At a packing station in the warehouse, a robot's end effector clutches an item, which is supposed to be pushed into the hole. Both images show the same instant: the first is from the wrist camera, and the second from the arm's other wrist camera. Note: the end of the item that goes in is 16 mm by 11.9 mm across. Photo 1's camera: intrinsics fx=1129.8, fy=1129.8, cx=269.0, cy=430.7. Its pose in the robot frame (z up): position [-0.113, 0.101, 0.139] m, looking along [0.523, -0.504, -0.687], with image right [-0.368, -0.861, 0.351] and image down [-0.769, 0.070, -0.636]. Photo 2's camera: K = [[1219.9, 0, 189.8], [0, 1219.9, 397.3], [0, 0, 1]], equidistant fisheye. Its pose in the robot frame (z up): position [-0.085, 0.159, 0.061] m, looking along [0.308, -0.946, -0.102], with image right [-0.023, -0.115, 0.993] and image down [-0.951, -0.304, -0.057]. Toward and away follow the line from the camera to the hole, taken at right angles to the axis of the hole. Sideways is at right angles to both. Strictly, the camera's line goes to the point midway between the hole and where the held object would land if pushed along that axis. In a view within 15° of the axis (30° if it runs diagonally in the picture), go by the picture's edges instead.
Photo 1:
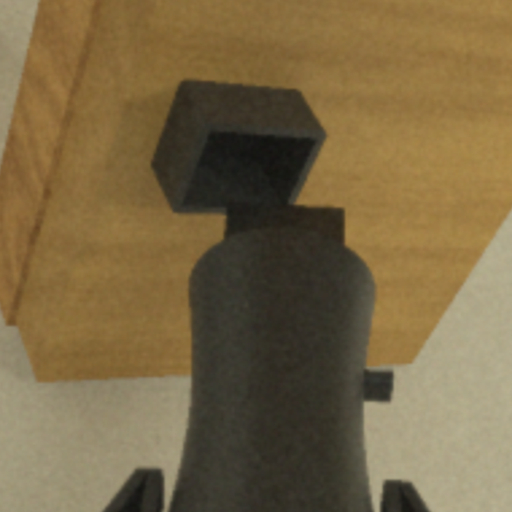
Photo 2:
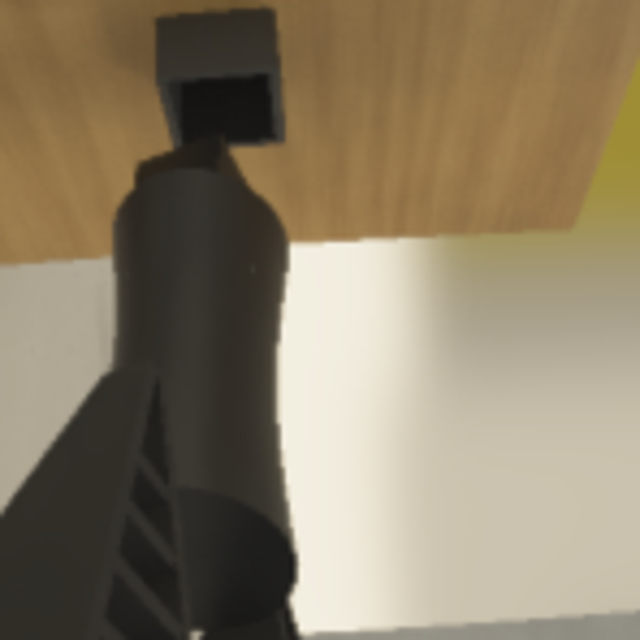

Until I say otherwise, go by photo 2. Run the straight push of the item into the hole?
No. Swing the item's back end 2° right and 25° to the far side, pivoting on its tip. Roll it 19° clockwise, as seen from its back end. Shift the item 2.9 mm right and 3.0 mm to the near side. Then guide it straight in.
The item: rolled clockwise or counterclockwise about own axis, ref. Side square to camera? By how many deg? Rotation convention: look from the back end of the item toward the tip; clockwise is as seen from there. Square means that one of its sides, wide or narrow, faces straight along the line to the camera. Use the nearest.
27° counterclockwise
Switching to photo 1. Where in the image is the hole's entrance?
[249, 172]
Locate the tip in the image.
[284, 237]
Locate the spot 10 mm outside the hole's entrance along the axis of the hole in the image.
[275, 219]
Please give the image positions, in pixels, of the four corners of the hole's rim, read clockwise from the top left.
[209, 130], [317, 138], [284, 209], [180, 206]
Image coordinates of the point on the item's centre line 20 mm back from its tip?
[280, 333]
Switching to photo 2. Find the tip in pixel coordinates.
[204, 190]
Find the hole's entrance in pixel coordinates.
[223, 111]
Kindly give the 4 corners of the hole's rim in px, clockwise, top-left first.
[166, 81], [269, 73], [276, 140], [182, 147]
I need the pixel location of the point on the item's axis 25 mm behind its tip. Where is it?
[198, 320]
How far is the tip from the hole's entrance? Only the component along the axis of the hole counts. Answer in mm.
10.1 mm
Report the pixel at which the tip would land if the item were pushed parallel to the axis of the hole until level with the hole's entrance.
[202, 124]
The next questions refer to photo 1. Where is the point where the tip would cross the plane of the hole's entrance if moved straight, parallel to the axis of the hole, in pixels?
[258, 190]
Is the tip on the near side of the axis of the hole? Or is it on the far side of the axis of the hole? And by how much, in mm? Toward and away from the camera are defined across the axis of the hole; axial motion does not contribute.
4.2 mm to the far side
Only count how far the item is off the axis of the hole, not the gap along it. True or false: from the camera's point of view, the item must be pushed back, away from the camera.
False
